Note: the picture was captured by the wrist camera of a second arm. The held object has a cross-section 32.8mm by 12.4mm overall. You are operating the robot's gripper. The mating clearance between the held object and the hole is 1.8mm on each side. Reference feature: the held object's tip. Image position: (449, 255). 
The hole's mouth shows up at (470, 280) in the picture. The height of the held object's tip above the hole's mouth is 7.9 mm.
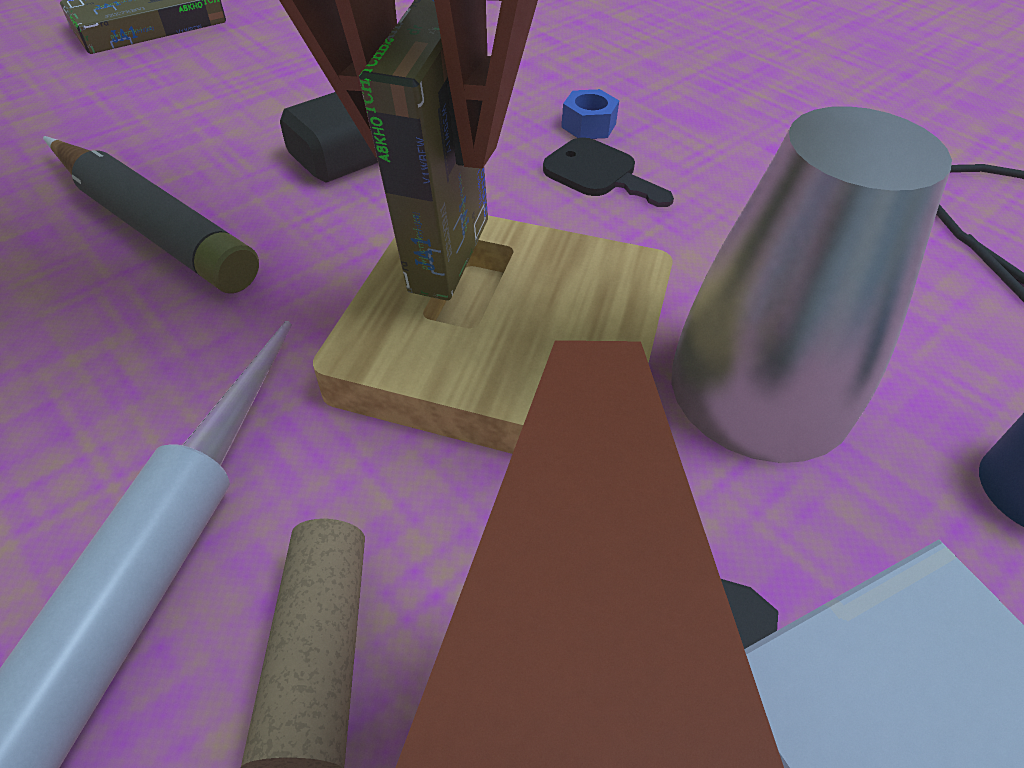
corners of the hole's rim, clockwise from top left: (465, 237), (515, 247), (476, 330), (419, 317)
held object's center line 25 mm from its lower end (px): (438, 182)
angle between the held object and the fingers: 10°
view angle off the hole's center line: 49°
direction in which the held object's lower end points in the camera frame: [0.03, 0.56, 0.82]
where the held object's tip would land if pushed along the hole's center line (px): (450, 277)
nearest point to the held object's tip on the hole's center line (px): (469, 258)
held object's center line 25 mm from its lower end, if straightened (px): (444, 175)
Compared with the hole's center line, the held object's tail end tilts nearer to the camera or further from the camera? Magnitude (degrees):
6° nearer
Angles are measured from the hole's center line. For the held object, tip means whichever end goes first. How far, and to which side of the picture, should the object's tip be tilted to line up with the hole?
3° to the left
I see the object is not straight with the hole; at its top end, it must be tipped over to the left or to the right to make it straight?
It must be tipped to the right.
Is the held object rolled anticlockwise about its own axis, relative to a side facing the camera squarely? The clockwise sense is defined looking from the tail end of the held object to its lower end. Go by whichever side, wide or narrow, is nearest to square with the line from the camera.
no
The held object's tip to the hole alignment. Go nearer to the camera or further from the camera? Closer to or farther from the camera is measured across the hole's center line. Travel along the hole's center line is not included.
nearer
